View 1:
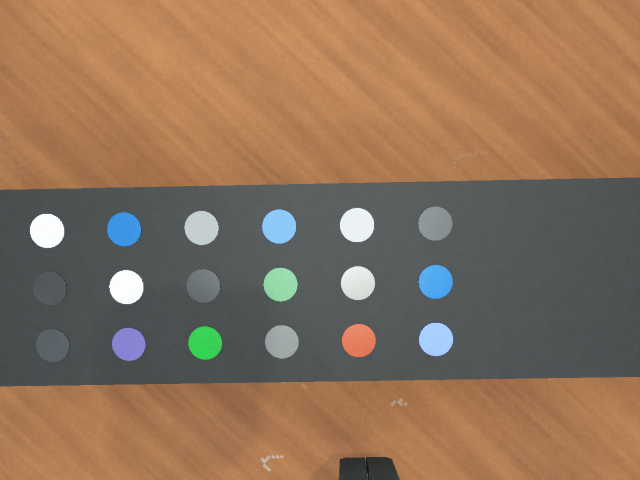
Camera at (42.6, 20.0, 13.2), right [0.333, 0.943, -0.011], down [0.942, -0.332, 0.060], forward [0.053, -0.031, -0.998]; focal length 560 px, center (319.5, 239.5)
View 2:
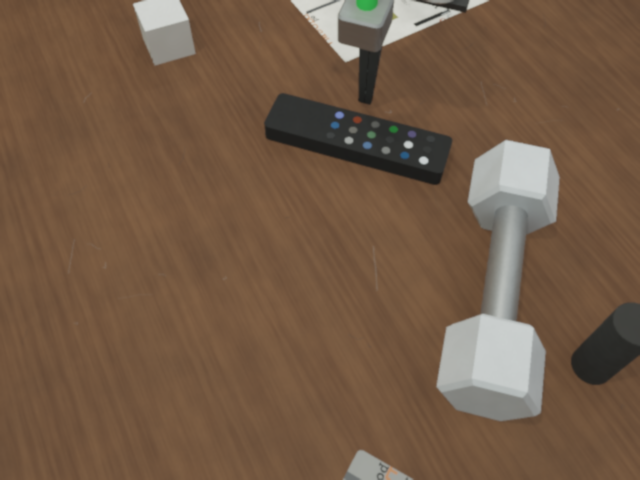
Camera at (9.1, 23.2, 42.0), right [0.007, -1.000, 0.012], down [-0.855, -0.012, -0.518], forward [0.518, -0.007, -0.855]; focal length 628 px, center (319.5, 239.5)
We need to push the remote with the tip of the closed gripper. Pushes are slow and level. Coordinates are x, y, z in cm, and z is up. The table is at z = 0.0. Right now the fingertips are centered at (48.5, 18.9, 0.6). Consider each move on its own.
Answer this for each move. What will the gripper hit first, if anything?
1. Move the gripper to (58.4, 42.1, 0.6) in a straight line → The plastic cube
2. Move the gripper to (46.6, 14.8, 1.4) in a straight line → Nothing
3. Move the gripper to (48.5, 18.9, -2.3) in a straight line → The table
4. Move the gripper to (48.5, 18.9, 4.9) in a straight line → Nothing
